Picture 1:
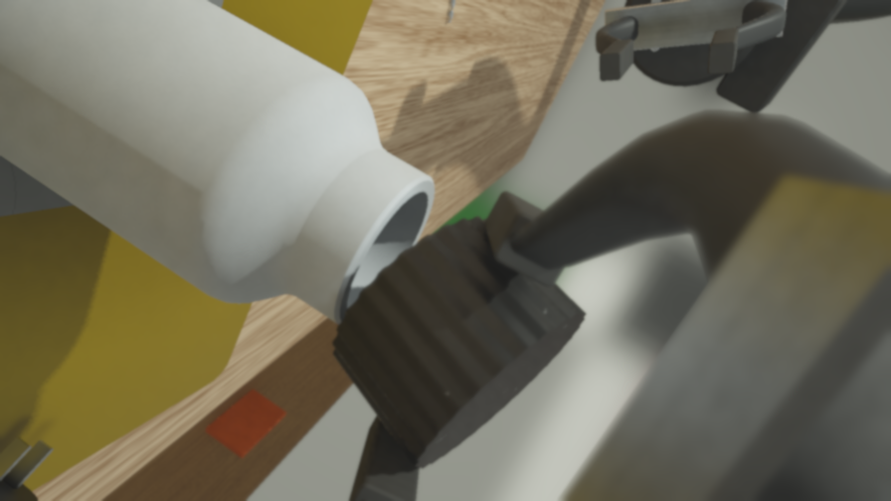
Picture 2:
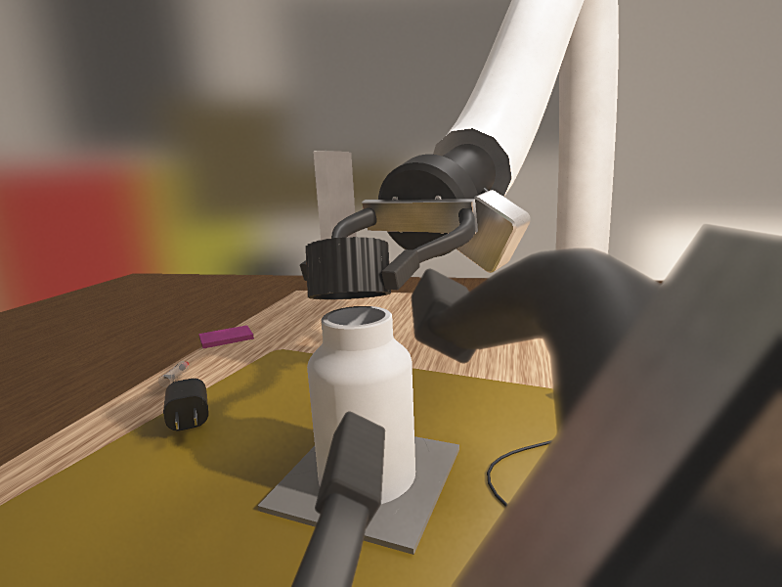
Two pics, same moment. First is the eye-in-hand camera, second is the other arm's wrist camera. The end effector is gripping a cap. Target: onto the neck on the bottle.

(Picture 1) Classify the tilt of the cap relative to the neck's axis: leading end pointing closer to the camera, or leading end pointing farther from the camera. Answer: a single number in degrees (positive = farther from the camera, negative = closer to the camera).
13
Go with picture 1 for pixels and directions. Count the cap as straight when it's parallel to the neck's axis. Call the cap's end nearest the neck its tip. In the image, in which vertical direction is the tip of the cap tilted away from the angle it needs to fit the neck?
Up
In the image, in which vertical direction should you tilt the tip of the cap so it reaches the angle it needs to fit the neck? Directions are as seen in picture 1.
Down
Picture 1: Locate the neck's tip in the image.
[390, 253]
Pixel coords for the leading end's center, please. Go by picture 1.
[420, 294]
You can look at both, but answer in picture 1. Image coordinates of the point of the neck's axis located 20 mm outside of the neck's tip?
[462, 297]
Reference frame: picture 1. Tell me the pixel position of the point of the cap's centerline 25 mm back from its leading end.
[492, 377]
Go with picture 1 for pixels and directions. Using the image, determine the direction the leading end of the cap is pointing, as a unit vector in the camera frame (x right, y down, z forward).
[-0.63, -0.67, 0.39]
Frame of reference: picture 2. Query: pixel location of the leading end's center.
[349, 295]
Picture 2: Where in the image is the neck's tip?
[356, 315]
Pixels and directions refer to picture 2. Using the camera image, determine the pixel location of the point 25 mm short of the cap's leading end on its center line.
[347, 252]
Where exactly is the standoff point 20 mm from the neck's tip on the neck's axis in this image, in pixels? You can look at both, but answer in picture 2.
[354, 281]
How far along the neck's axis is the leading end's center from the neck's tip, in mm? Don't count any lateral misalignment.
11.2 mm
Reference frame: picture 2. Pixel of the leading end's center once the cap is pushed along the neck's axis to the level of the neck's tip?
[351, 314]
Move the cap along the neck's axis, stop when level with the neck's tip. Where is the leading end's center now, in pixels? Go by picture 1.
[380, 270]
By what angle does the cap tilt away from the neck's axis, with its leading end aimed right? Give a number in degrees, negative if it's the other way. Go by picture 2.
-1
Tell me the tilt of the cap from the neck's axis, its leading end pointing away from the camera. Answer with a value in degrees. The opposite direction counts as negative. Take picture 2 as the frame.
-20
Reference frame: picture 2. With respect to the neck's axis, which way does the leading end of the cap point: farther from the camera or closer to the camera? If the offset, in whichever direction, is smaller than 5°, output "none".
Closer
